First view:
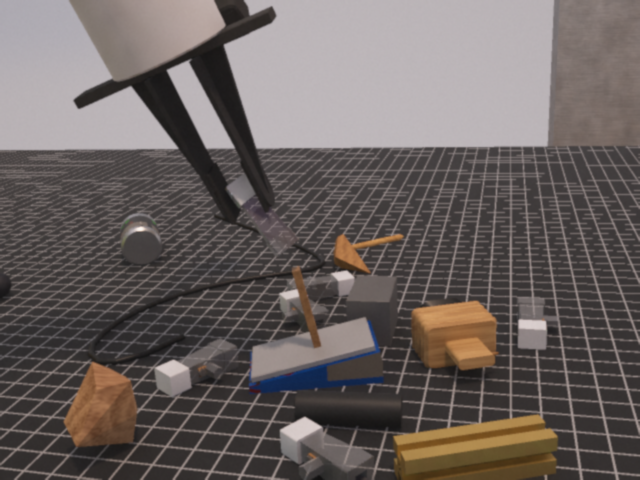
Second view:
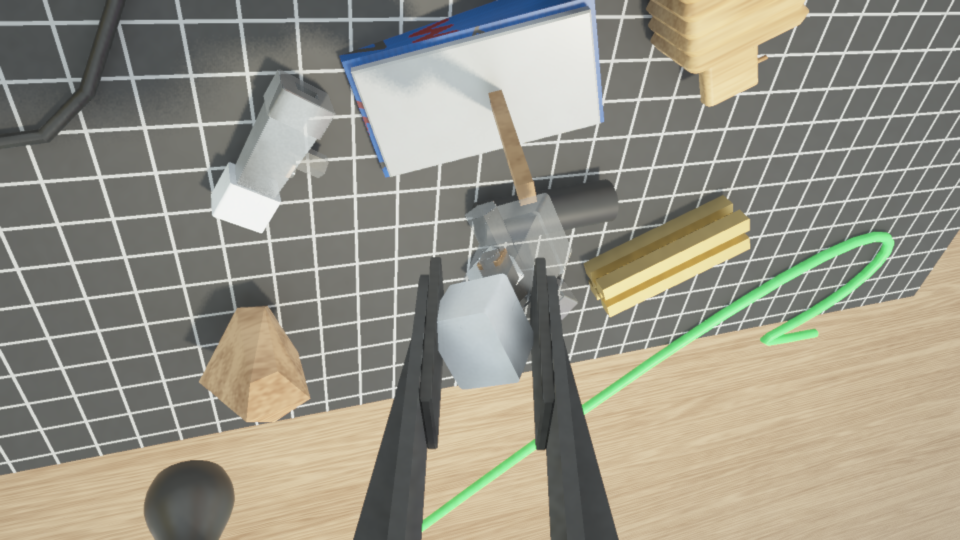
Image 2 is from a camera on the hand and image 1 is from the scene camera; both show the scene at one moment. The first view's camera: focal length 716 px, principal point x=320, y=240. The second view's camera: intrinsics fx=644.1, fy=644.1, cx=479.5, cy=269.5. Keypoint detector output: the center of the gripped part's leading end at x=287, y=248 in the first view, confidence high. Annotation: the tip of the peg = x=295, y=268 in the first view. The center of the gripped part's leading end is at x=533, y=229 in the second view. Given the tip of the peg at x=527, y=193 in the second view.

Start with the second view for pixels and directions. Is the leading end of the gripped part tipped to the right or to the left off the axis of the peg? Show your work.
Leading end at x=533, y=229
30 mm back along its center line: x=500, y=295
If it were straight, that would be at x=560, y=314
The difference has a component of 50.3 px to the left
At about 4.51 px/mm, that's 50.3 / 4.51 = 11.2 mm
Its back end leans asin(11.2 / 30) = 22° that way, so its leading end points to the right
So: right

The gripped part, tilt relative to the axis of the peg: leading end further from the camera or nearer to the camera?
further

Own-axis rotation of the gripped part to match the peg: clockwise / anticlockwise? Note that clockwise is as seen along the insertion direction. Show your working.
Across its leading end, its midline runs from x=520, y=199 to x=546, y=258
Matched to the peg, that would run from x=528, y=198 to x=538, y=259
So it's rolled about 15° anticlockwise
So: clockwise

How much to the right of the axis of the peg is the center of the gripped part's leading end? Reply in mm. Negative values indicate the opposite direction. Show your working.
Leading end at x=533, y=229, peg at x=527, y=193
Gap along the axis ≈ 13.9 mm
Pushed straight on, it lands at x=523, y=197
Its miss has a component of 4.5 px to the left
Scale that way ≈ 3.7 px/mm
Offset = 4.5 / 3.7 = 1.2 mm
So: -1.2

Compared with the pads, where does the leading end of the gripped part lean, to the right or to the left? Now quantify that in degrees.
17° right

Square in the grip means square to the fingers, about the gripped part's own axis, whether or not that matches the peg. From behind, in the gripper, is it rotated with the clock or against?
against

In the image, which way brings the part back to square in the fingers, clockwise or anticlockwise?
clockwise

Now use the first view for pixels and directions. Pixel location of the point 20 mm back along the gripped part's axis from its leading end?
x=266, y=221

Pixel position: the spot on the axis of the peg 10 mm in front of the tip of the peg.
x=291, y=253

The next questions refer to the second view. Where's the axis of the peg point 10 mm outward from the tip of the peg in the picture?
x=534, y=216

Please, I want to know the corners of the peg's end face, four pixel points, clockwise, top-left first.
x=516, y=185, x=533, y=181, x=537, y=201, x=520, y=205

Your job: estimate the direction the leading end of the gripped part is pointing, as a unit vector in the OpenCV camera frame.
[0.31, -0.54, 0.79]

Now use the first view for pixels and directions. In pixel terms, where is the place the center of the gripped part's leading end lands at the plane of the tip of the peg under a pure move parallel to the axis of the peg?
x=293, y=269

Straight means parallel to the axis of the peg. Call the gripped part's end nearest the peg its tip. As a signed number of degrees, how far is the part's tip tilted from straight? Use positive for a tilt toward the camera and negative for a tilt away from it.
+16°

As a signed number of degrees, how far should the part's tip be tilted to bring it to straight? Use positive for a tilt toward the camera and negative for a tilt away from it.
-16°
